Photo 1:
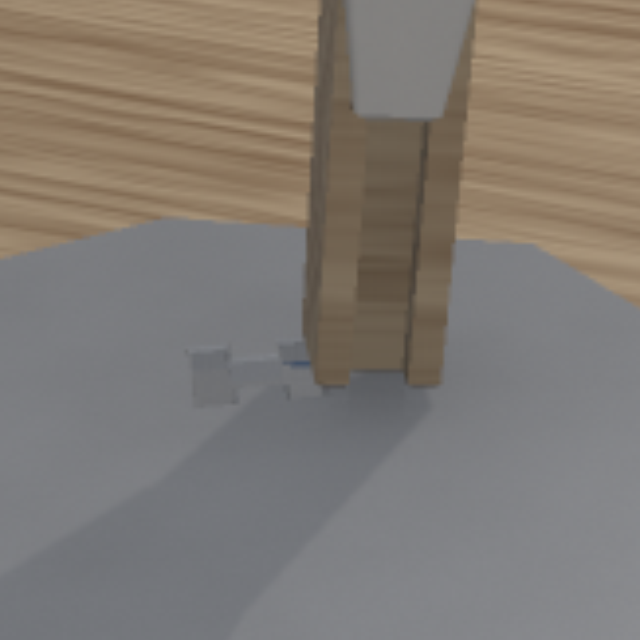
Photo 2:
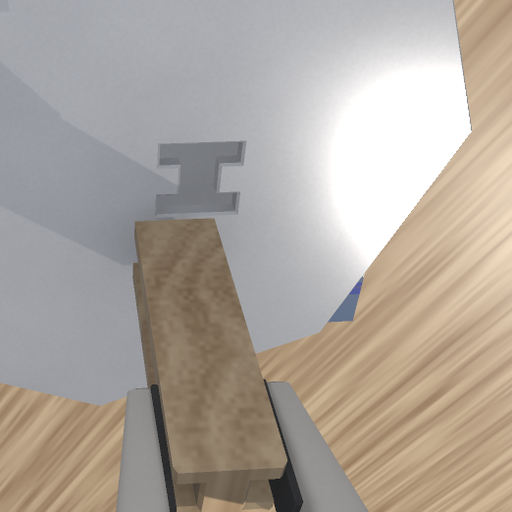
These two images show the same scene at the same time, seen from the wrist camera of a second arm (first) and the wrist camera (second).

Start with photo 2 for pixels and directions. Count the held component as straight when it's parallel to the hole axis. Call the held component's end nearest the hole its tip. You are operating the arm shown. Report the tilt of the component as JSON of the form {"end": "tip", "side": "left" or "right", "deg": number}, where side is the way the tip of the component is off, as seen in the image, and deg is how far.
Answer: {"end": "tip", "side": "right", "deg": 2}
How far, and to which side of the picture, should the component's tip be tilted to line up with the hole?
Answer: 2° to the left
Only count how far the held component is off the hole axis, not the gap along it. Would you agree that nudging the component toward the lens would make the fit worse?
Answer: No
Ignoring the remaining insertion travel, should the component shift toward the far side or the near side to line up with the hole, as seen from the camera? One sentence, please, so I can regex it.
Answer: It should shift toward the near side.
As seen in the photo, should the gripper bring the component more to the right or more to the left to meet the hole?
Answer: It should bring it more to the right.
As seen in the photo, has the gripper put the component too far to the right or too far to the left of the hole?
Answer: It has put it too far to the left.
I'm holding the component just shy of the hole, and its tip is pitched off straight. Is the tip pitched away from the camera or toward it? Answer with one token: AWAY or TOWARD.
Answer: TOWARD
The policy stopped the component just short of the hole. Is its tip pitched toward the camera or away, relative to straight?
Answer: Its tip is pitched toward the camera.
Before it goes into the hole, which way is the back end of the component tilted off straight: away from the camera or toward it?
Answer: The back end is tilted 7° away from the camera.
